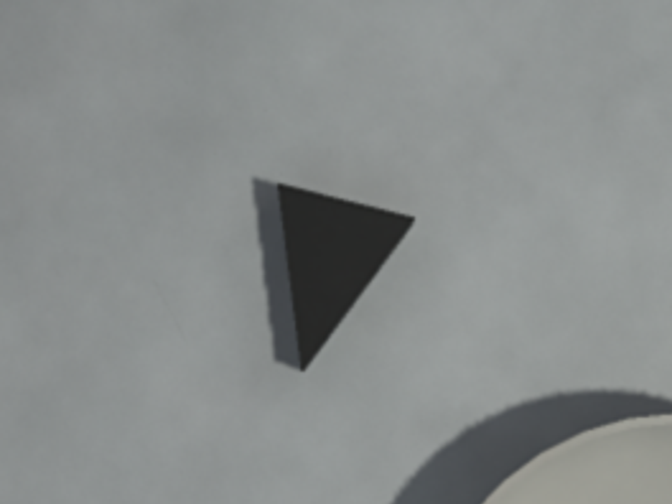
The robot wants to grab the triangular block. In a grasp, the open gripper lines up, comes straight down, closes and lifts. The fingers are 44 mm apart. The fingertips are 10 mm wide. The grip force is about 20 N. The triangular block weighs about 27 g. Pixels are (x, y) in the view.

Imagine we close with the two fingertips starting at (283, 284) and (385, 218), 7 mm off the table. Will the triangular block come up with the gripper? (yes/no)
no
